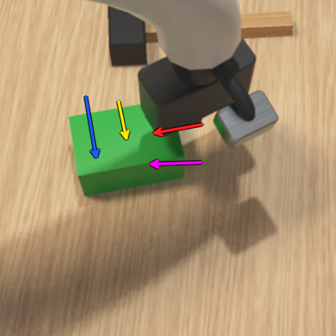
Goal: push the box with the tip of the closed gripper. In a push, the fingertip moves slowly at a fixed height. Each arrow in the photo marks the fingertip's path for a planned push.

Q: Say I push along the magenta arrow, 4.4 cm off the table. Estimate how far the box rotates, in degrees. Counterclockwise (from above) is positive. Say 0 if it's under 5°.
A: -9

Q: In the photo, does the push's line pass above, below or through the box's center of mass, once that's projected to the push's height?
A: Below it

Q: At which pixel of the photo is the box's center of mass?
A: (127, 148)

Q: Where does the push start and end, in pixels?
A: From (200, 162) to (151, 164)
